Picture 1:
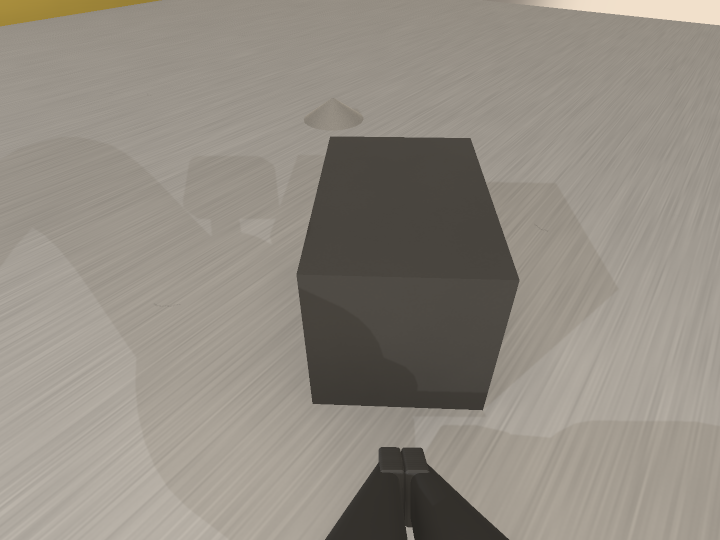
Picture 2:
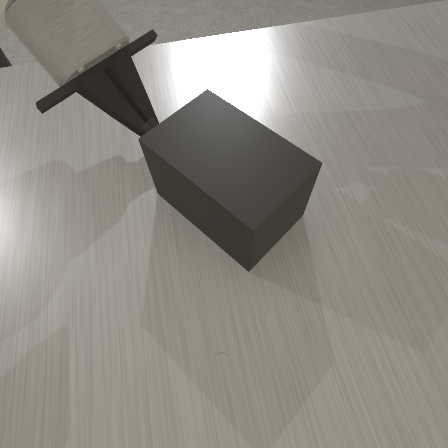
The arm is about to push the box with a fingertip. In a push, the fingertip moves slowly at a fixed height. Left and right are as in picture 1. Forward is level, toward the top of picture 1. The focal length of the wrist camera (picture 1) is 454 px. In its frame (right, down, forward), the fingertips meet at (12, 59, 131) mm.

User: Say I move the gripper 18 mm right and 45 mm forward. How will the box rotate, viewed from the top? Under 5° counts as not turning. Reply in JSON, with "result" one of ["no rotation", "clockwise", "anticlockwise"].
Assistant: {"result": "anticlockwise"}
